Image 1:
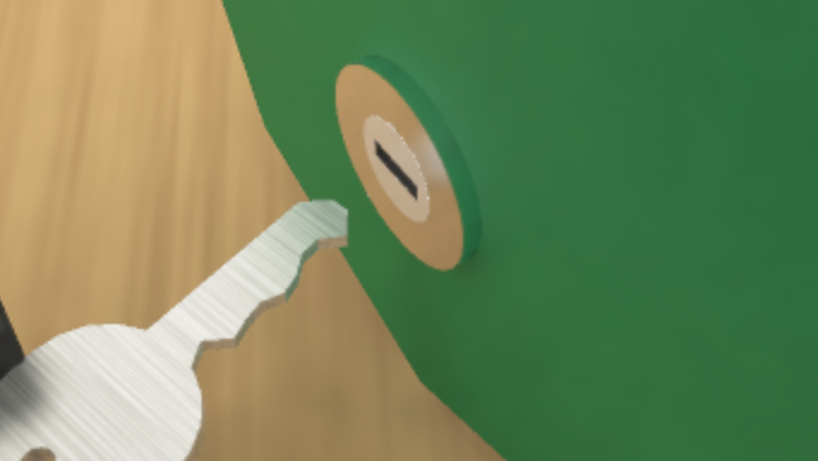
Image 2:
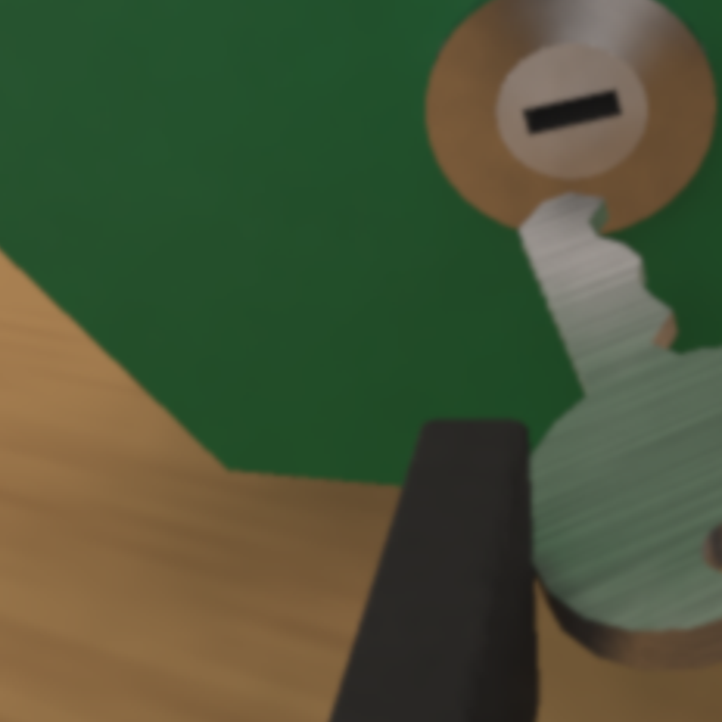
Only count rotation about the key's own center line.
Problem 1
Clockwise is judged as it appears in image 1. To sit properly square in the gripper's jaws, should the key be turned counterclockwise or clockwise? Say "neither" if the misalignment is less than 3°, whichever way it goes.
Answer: Clockwise
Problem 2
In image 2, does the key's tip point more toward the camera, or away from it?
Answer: Away
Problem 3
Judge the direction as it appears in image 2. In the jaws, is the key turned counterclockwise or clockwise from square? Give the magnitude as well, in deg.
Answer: 12° counterclockwise
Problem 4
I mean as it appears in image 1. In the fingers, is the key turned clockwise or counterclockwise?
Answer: Counterclockwise
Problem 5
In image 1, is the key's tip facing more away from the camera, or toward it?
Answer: Away
